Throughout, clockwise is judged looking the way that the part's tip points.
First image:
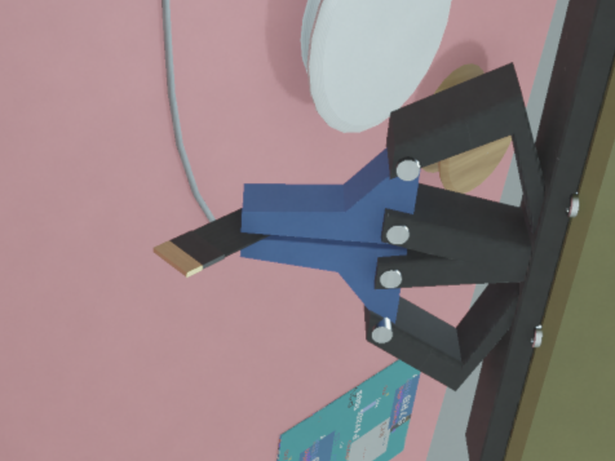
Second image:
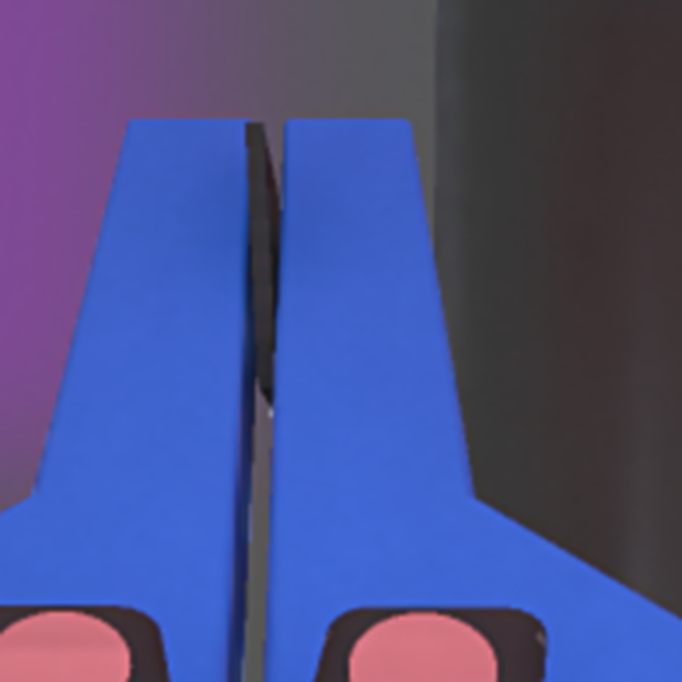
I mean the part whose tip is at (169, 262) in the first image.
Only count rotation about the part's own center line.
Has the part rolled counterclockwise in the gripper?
Yes
